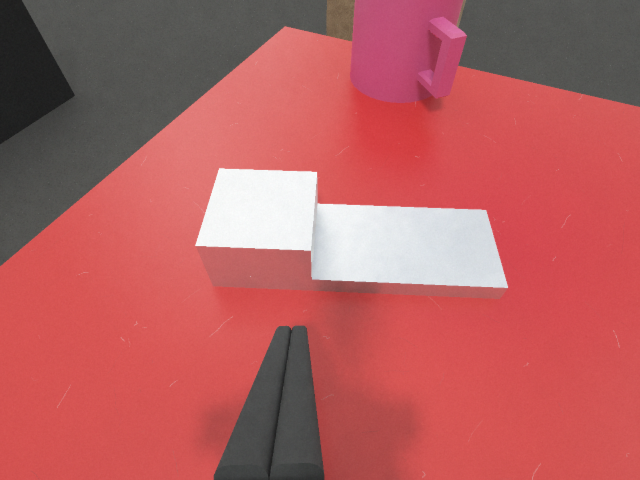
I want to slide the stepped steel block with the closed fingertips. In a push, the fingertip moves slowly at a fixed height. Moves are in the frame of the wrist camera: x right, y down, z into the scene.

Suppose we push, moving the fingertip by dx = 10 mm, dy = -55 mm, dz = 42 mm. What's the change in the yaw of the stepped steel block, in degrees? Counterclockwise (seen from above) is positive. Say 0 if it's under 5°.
0

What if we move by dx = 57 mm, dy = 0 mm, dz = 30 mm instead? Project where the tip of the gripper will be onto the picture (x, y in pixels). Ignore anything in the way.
(412, 323)

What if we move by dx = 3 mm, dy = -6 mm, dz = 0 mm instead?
(300, 323)

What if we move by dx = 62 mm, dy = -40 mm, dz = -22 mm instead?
(462, 243)

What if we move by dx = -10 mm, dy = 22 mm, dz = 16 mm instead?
(272, 379)
